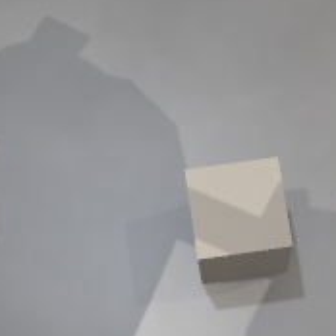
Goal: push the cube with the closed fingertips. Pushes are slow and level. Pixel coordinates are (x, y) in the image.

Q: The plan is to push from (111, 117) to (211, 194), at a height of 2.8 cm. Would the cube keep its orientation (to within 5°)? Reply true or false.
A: true
